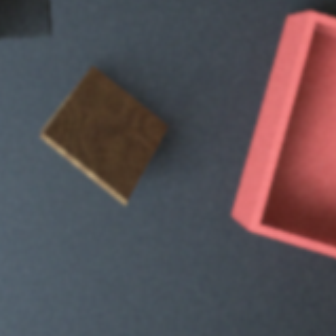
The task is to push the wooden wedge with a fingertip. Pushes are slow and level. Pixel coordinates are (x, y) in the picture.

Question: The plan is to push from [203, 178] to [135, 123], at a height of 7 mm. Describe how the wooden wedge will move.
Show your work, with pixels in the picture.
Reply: In the picture, it goes mostly left.
The center of mass is at [99, 139].
The push's line passes above the center of mass.
Pushing left, above the center of mass, turns it counterclockwise.
Answer: It slides, and turns counterclockwise by about 25° (seen from above).
